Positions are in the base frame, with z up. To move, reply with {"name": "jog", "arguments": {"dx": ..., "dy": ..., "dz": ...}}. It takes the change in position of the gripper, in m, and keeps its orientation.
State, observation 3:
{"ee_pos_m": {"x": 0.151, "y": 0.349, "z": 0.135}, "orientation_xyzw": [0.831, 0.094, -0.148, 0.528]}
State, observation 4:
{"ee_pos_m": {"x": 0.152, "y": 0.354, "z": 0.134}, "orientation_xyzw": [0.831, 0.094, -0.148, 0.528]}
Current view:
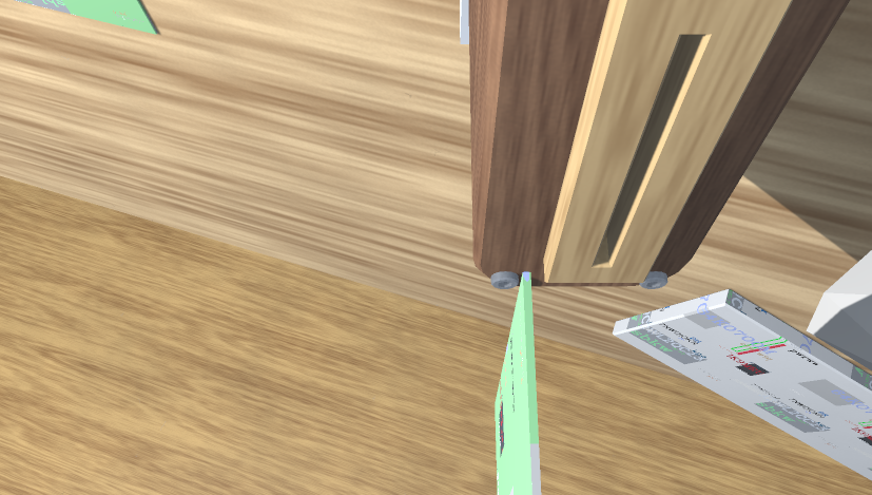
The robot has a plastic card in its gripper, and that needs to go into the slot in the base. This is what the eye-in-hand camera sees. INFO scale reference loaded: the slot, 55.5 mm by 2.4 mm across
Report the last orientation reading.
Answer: [0.831, 0.094, -0.148, 0.528]
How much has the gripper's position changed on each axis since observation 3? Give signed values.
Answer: {"x": 0.001, "y": 0.005, "z": -0.001}
